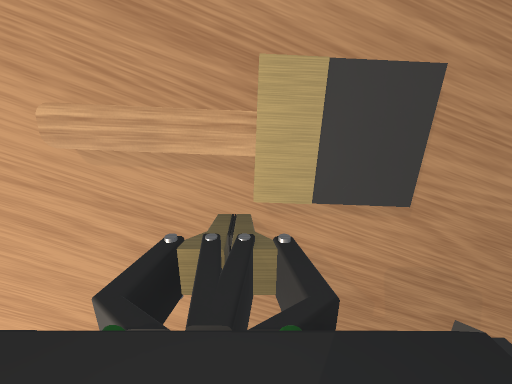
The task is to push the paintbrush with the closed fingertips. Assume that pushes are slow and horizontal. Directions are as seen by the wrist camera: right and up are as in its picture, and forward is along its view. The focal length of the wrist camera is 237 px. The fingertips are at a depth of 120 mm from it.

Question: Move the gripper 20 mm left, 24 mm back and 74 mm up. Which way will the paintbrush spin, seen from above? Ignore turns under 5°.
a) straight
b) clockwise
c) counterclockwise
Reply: b

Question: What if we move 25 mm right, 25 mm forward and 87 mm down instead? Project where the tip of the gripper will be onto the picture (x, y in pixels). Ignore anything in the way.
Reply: (279, 368)
